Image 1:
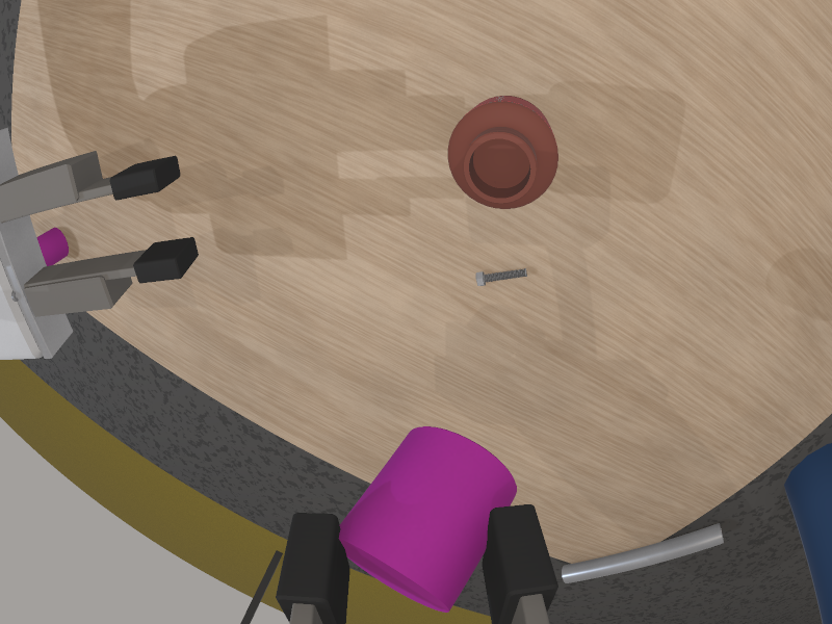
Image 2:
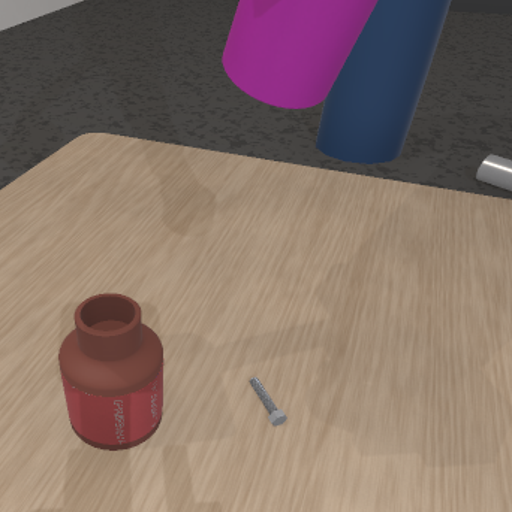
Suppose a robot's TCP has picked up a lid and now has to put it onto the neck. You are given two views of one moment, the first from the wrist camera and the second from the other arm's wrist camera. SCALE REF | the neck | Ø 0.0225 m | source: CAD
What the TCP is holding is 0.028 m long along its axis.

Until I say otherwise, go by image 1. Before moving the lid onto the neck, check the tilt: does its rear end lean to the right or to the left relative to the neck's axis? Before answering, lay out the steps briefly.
Leading end at (460, 466)
20 mm back along its center line: (410, 544)
If it were straight, that would be at (442, 548)
The difference has a component of 31.8 px to the left
At about 5.32 px/mm, that's 31.8 / 5.32 = 6.0 mm
Its rear end leans asin(6.0 / 20) = 17° that way, so its leading end points to the right
Answer: Left
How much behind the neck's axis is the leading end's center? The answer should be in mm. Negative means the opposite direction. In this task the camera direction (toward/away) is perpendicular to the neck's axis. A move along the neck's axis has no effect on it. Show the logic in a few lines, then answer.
Image 1: leading end at (460, 466), neck at (499, 169)
Image 2: leading end at (275, 72), neck at (107, 312)
Let g be the gap along the axis, d the offset away from image 1's camera, and s the offset to the right in image 1
s ≈ 5.3 mm
In image 1 it looks 59.1 mm out along the axis: 0.24 g + 0.97 d - 0.08 s = 59.1
In image 2 it looks 53.6 mm out along the axis: 0.77 g - 0.12 d + 0.62 s = 53.6
Solving: g = 72.1 mm, d = 43.5 mm
Answer: +43.5
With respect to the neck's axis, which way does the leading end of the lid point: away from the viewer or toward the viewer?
Toward
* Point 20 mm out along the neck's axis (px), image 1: (495, 186)
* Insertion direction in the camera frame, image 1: [0.23, -0.52, 0.82]
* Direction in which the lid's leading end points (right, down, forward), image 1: [0.52, -0.60, 0.61]
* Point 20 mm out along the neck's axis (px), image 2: (103, 262)
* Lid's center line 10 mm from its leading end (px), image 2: (293, 28)
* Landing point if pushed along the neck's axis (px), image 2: (239, 308)
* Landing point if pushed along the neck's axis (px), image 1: (492, 297)
